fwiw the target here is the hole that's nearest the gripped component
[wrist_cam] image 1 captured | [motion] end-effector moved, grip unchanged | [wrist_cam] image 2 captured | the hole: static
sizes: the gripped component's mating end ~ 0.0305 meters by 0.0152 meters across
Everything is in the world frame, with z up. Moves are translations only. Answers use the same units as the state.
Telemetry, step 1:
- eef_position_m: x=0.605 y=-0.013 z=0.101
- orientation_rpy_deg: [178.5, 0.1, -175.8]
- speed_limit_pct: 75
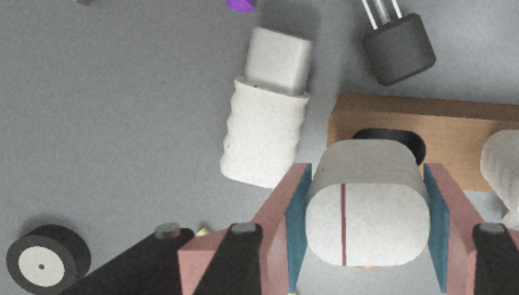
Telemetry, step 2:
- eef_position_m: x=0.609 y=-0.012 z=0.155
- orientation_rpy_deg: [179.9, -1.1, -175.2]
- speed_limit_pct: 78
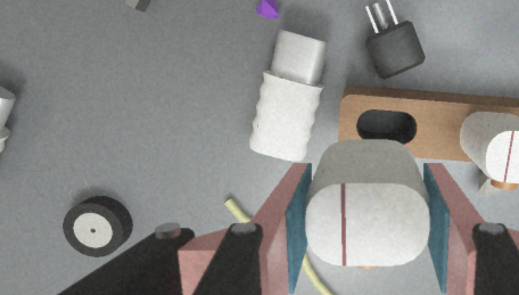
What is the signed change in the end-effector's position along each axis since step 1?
x=0.004 y=0.001 z=0.054

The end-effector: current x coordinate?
0.609

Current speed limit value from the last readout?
78%
